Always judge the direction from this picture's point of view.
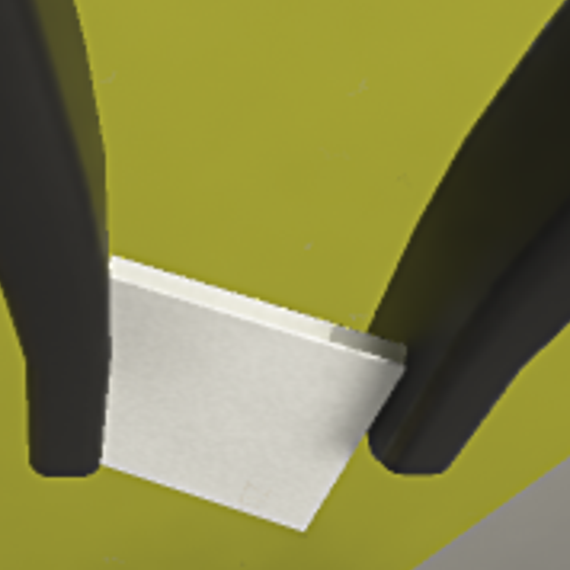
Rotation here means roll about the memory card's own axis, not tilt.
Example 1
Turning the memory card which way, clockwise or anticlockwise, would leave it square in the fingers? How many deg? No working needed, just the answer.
Anticlockwise, 20°
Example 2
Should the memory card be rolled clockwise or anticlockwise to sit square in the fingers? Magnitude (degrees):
Anticlockwise, 20°
